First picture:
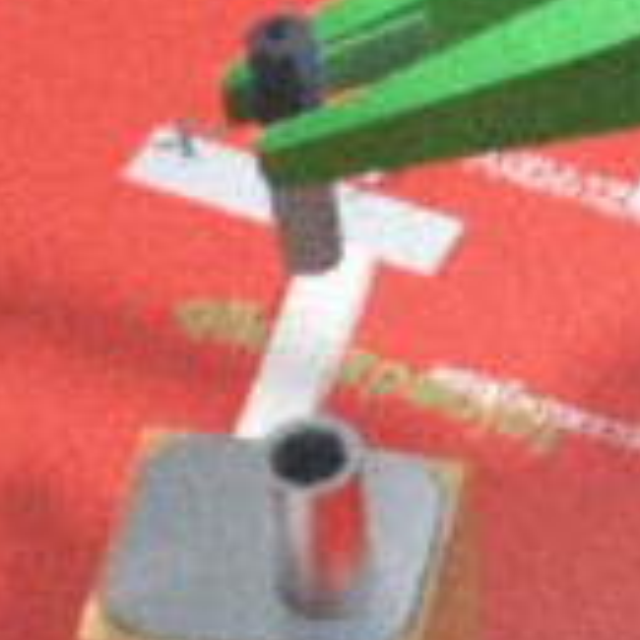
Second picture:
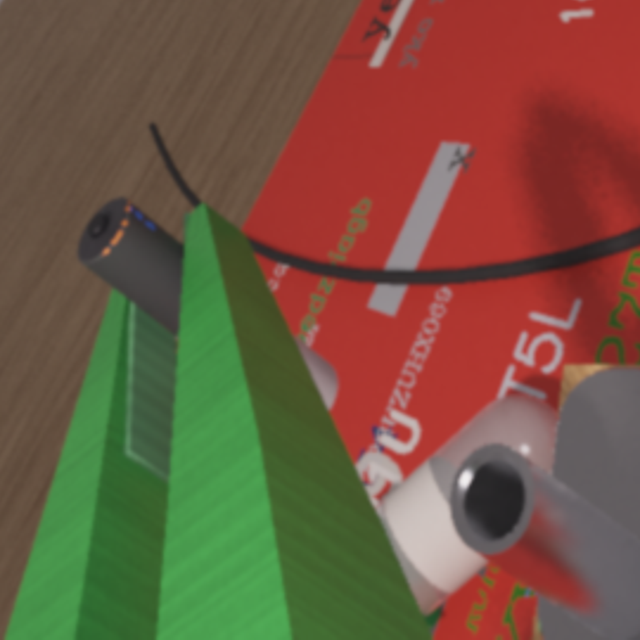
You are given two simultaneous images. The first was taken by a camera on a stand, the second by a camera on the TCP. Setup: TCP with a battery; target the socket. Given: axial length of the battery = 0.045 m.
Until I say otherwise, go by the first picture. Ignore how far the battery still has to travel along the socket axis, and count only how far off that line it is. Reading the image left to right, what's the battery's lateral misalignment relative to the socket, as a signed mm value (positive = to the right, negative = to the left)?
+4.7 mm

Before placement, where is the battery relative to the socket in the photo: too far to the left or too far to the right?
It's too far to the right.

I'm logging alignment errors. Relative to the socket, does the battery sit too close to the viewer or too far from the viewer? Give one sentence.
It sits too far from the viewer.

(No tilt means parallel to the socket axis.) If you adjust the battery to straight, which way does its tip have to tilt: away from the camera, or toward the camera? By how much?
Away from the camera, 4 degrees

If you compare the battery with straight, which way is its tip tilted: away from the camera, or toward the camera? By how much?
Toward the camera, 4 degrees

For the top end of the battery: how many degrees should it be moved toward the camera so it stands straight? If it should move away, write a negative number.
+4°
